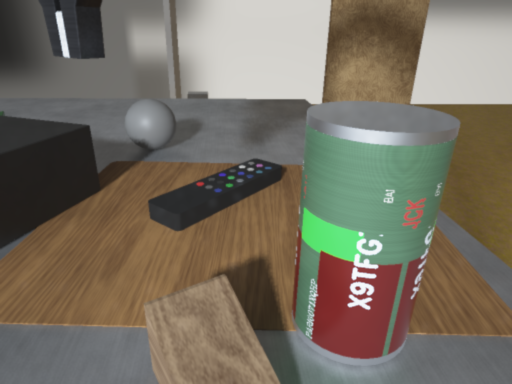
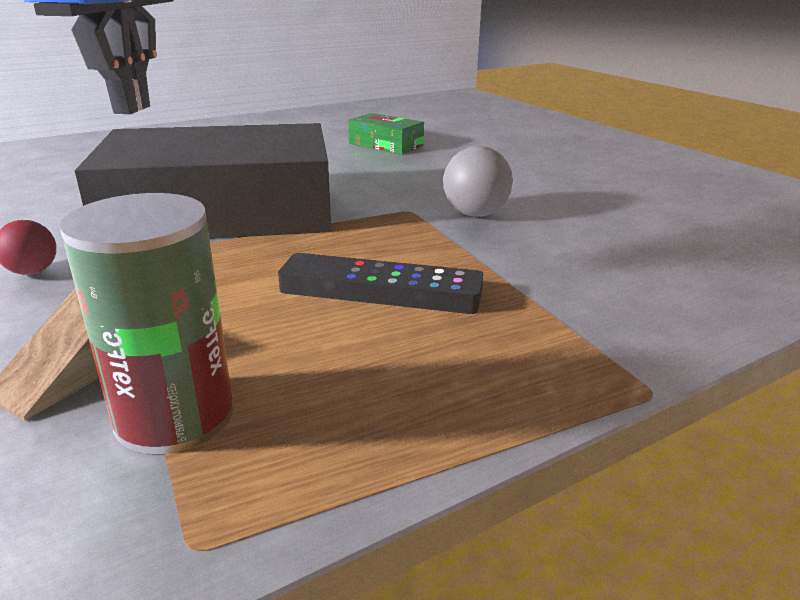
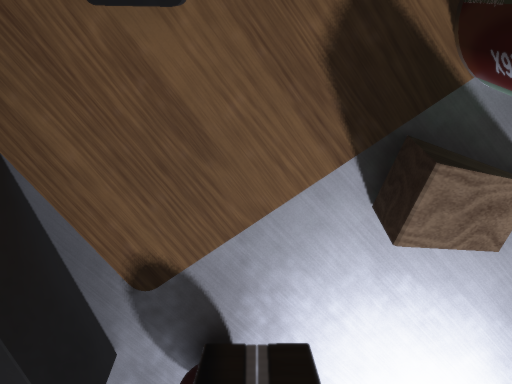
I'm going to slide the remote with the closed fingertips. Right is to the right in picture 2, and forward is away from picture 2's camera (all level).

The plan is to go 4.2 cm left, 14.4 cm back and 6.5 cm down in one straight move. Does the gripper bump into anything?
No
